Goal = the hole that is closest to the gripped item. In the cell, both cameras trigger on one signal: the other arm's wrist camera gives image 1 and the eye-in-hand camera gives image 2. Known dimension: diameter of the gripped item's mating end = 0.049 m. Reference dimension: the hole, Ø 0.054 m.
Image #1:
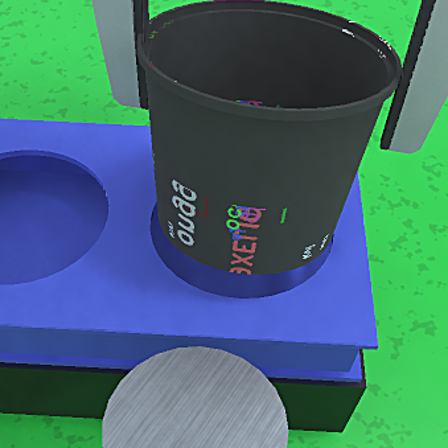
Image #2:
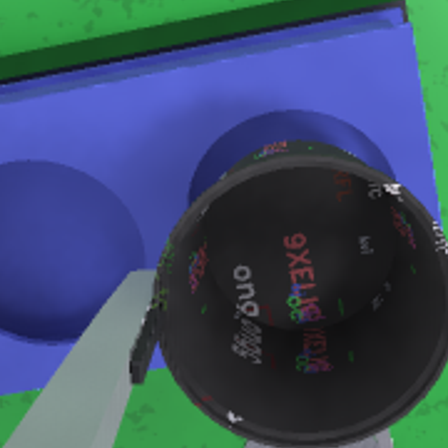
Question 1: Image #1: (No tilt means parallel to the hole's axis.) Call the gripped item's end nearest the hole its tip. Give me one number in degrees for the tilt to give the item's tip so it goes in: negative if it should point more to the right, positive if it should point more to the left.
-2°
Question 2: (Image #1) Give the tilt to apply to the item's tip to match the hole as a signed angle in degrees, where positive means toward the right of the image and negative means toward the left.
+2°
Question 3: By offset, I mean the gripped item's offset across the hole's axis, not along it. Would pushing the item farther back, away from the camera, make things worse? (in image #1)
No
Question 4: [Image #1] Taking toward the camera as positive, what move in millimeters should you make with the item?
-3.9 mm
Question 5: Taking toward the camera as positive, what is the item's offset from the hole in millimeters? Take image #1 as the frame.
3.9 mm
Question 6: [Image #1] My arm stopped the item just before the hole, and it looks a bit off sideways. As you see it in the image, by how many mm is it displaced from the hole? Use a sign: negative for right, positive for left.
-0.9 mm
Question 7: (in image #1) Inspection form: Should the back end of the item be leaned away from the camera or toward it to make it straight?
The back end should be leaned 11° toward the camera.
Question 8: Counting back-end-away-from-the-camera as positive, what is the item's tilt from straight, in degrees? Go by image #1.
11 degrees
